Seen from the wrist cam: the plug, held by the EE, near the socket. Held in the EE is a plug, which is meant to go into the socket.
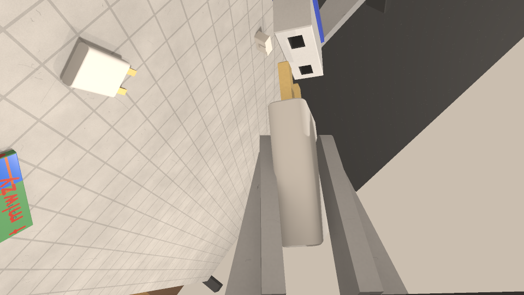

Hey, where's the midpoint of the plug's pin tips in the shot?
(289, 76)
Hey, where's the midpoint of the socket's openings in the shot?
(301, 57)
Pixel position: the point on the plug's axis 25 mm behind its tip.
(296, 135)
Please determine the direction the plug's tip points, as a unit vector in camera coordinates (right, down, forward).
[-0.08, -0.98, 0.19]
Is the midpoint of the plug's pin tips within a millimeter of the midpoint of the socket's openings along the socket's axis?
no
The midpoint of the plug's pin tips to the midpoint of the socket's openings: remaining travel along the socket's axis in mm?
8.4 mm
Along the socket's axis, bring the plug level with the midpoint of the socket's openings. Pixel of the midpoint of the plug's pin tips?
(289, 57)
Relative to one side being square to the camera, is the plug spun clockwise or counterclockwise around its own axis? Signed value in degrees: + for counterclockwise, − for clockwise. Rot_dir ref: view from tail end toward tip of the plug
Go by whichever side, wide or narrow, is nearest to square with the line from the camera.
8.2
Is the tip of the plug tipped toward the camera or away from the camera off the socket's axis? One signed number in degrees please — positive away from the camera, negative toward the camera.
-4.0
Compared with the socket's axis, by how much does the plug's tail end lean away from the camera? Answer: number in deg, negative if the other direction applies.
4.0
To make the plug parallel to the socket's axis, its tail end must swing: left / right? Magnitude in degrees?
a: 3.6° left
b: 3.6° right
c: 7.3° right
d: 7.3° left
a
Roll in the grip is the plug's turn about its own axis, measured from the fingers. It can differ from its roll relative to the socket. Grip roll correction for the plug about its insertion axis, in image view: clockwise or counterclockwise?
clockwise
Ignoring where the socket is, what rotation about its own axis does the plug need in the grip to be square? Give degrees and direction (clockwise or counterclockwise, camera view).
18.1° clockwise
